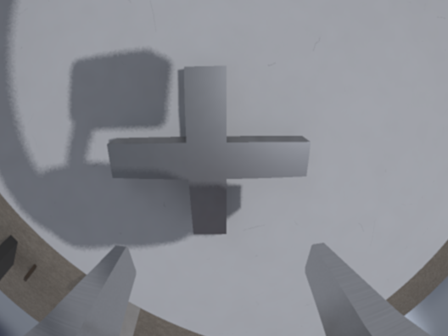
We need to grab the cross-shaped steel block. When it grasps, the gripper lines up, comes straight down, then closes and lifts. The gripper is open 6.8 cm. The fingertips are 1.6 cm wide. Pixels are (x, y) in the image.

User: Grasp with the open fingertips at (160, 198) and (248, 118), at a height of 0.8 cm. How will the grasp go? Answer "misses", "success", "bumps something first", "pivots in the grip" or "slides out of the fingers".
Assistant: success
